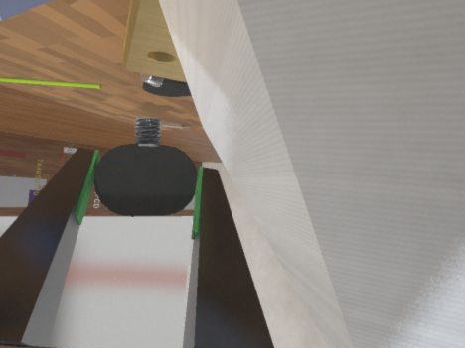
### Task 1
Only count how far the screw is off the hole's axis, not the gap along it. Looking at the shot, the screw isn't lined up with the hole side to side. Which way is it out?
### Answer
Left
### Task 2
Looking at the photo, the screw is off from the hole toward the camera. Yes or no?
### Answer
Yes
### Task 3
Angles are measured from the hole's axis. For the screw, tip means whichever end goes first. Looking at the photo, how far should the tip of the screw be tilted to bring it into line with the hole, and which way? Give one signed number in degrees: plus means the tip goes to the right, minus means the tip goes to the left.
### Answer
5.1°
